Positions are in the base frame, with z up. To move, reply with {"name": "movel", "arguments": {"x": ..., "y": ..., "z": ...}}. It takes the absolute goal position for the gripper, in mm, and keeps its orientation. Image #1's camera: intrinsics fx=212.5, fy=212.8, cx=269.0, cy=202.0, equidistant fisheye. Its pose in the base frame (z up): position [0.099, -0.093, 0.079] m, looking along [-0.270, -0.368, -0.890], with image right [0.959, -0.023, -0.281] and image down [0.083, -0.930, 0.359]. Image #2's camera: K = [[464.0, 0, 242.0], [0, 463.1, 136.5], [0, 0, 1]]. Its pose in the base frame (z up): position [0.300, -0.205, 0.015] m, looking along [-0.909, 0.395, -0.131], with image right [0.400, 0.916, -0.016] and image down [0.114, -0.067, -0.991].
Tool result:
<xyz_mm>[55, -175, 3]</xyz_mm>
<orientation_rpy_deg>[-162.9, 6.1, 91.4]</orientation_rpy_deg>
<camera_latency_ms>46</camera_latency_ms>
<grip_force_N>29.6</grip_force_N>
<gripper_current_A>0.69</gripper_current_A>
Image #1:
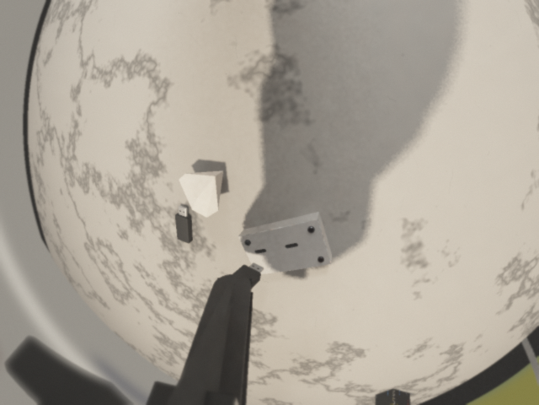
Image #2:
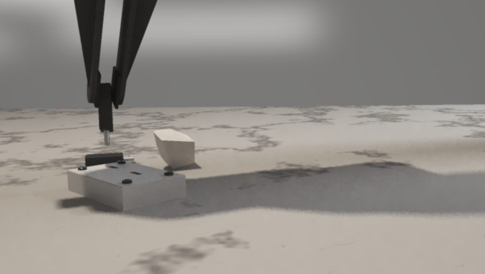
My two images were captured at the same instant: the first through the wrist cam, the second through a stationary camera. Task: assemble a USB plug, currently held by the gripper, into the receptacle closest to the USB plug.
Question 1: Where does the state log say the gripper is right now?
[55, -175, 3]

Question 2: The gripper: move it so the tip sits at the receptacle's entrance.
{"name": "movel", "arguments": {"x": 52, "y": -172, "z": -9}}

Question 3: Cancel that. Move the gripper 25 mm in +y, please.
{"name": "movel", "arguments": {"x": 55, "y": -150, "z": 3}}
